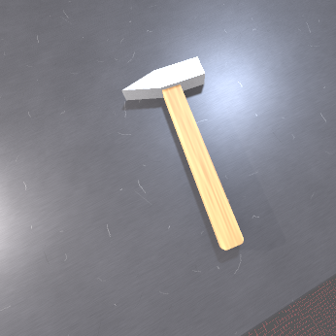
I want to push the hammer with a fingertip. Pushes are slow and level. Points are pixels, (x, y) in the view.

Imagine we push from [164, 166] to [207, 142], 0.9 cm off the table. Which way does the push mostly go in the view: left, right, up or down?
right

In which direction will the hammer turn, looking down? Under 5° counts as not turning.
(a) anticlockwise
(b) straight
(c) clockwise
a
